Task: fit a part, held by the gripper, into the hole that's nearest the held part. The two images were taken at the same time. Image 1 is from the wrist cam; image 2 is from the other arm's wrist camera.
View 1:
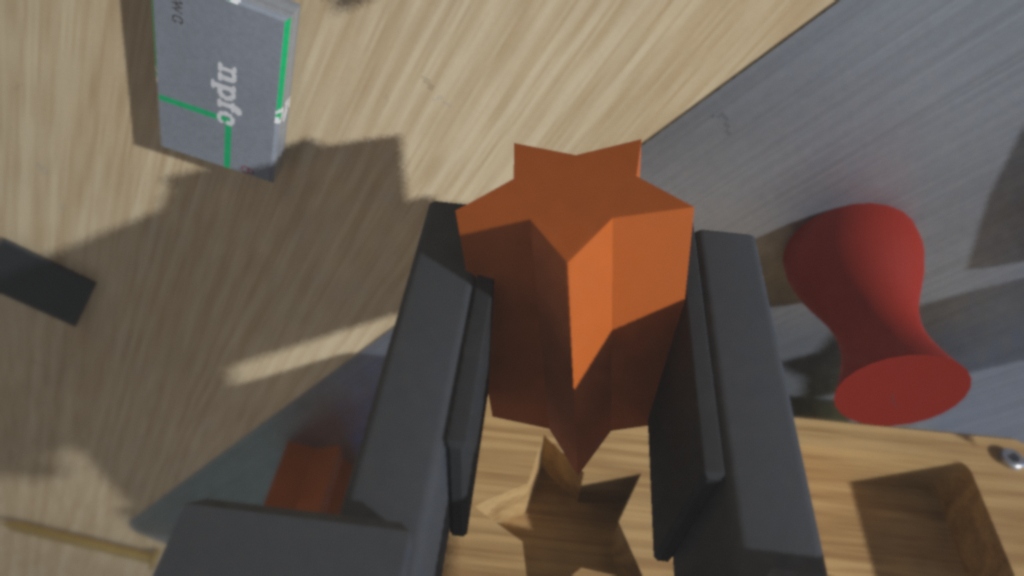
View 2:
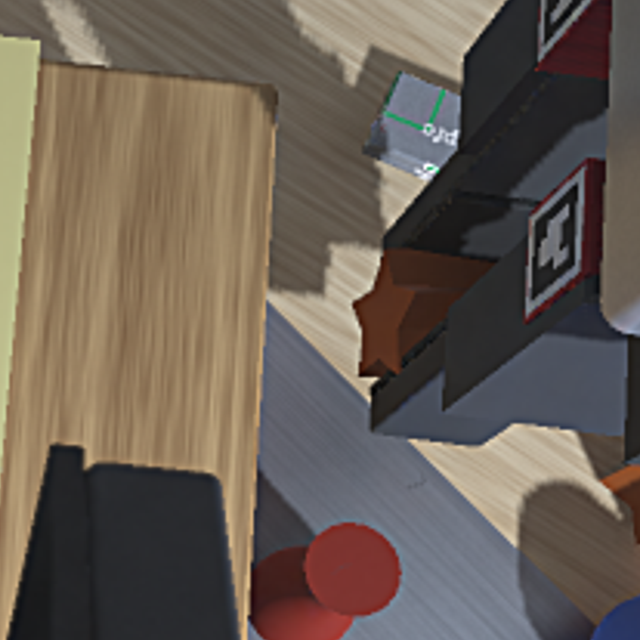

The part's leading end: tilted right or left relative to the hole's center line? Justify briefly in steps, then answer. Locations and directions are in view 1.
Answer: Leading end at [581, 396]
30 mm back along its center line: [574, 222]
If it were straight, that would be at [609, 239]
The difference has a component of 38.3 px left
At about 9.17 px/mm, that's 38.3 / 9.17 = 4.2 mm
Its rear end leans asin(4.2 / 30) = 8° that way, so its leading end points right
=> Right
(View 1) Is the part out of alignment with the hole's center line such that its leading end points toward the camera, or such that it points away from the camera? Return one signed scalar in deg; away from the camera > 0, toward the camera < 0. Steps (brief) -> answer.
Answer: If it were straight, the part would be seen about 35° from end-on
It's seen about 40° from end-on
Its rear end leans 40 - 35 = 5° away from the camera, so its leading end points toward the camera
=> -5
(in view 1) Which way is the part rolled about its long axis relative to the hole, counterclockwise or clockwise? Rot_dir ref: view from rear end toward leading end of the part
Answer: Counterclockwise
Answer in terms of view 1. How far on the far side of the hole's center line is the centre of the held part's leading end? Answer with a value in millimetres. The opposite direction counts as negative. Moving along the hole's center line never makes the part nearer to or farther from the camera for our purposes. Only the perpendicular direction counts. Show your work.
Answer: View 1: leading end at [581, 396], hole at [566, 516]
View 2: leading end at [380, 319], hole at [223, 296]
Let g be the gap along the axis, d the offset away from view 1's camera, and s the offset to the right in view 1
s ≈ -1.2 mm
In view 1 it looks 16.0 mm out along the axis: 0.42 g + 0.91 d + 0.01 s = 16.0
In view 2 it looks 28.5 mm out along the axis: 0.97 g - 0.2 d + 0.12 s = 28.5
Solving: g = 30.3 mm, d = 3.6 mm
=> +3.6
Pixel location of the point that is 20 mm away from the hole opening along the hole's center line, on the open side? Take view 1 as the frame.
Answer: [578, 457]
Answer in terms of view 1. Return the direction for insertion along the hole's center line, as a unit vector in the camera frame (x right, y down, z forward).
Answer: [-0.03, 0.69, 0.73]
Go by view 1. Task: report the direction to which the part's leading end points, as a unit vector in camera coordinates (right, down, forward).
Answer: [0.09, 0.76, 0.65]
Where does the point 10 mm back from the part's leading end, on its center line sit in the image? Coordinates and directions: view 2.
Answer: [431, 320]
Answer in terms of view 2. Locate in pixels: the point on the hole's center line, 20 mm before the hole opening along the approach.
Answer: [332, 308]
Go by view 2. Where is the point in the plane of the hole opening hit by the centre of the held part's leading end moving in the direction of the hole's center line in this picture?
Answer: [217, 301]
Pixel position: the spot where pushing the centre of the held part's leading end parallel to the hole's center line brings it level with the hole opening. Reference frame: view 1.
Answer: [563, 494]
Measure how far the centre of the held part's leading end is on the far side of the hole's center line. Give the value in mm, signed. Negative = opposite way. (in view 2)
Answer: +3.8
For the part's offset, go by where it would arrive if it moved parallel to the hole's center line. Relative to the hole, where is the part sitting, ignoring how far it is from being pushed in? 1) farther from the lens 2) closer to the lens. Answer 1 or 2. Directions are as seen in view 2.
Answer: 1
